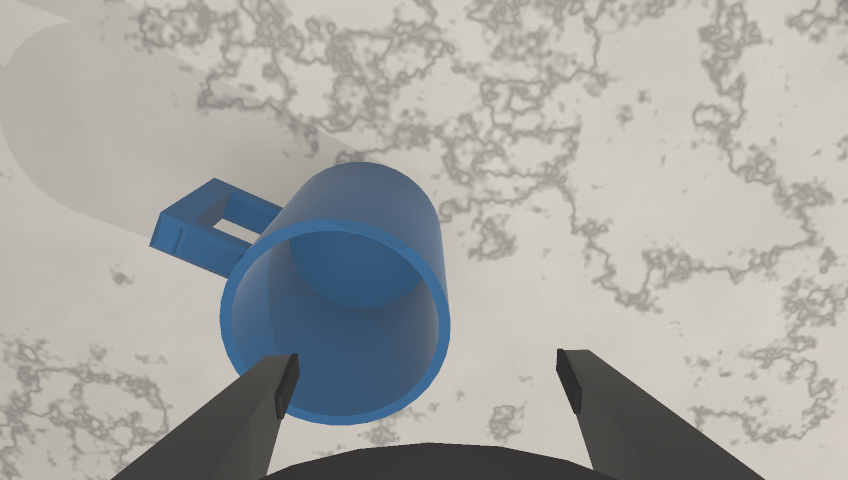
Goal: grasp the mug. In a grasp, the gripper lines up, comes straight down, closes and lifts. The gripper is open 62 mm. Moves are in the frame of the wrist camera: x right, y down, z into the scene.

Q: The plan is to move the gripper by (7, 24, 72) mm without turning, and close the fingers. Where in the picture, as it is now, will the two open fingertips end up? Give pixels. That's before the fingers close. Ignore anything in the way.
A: (361, 385) and (530, 382)

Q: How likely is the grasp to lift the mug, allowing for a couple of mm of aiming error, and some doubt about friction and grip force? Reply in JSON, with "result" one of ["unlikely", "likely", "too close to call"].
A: {"result": "unlikely"}
